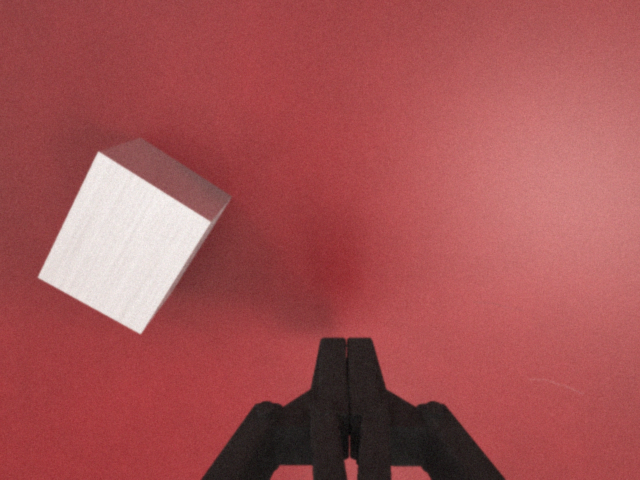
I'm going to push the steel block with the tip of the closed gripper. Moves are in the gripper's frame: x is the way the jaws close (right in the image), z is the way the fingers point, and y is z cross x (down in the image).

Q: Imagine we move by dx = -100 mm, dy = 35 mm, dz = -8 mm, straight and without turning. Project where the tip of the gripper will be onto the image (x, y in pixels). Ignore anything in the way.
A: (71, 449)

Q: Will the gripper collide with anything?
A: No.

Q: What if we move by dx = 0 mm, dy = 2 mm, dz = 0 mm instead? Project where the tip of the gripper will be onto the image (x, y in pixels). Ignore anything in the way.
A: (345, 360)
